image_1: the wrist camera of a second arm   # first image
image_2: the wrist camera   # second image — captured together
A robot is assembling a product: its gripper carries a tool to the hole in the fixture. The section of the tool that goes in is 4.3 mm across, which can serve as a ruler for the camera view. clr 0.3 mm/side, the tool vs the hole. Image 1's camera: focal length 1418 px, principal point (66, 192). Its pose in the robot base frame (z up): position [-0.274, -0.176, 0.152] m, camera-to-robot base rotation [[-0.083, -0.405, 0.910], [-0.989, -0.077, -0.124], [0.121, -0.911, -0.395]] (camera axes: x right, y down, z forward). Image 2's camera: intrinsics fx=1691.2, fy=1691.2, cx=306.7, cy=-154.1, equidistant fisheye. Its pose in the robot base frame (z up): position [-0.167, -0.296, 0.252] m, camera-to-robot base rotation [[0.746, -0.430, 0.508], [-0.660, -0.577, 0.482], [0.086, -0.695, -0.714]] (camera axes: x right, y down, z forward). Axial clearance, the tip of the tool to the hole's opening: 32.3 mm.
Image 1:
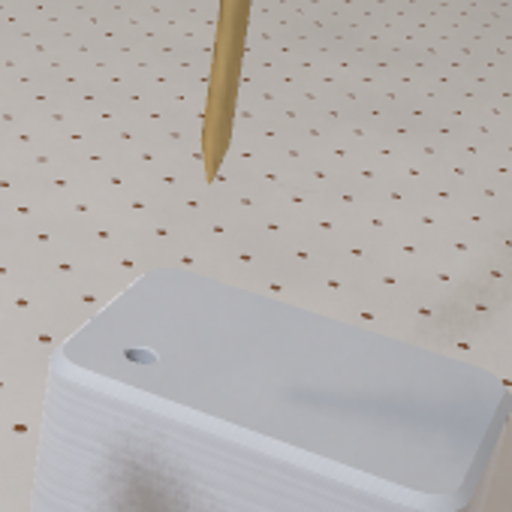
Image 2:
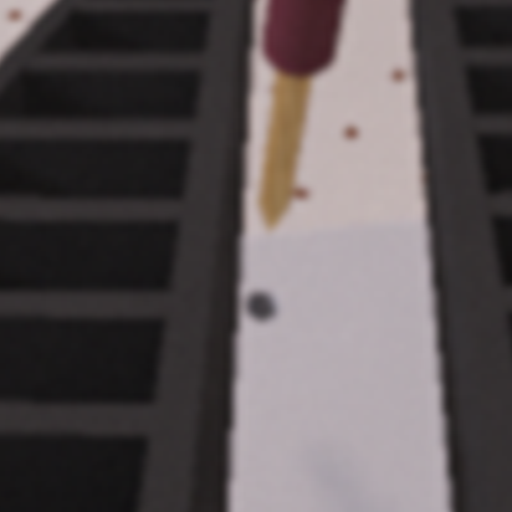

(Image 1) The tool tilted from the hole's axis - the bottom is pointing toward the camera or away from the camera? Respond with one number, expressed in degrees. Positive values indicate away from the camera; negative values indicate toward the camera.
-2
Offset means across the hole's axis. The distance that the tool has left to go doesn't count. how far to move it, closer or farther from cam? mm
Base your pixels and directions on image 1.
farther, 4.4 mm
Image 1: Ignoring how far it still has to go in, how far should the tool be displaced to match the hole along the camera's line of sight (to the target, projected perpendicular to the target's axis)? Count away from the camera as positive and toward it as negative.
+4.4 mm
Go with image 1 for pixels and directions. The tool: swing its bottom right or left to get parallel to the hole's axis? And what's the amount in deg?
left, 2°
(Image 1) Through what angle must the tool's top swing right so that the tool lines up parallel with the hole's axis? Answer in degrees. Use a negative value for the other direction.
2
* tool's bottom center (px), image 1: (209, 183)
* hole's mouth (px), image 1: (141, 354)
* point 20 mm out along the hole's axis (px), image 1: (160, 240)
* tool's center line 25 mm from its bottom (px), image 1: (233, 16)
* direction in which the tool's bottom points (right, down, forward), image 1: [-0.10, 0.93, 0.36]
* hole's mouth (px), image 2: (262, 305)
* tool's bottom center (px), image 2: (269, 230)
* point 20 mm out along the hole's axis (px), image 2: (272, 232)
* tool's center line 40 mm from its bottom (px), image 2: (303, 20)
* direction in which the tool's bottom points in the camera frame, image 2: [-0.10, 0.72, 0.68]
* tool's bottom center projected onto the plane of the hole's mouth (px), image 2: (253, 349)
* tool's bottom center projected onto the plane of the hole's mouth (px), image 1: (175, 374)
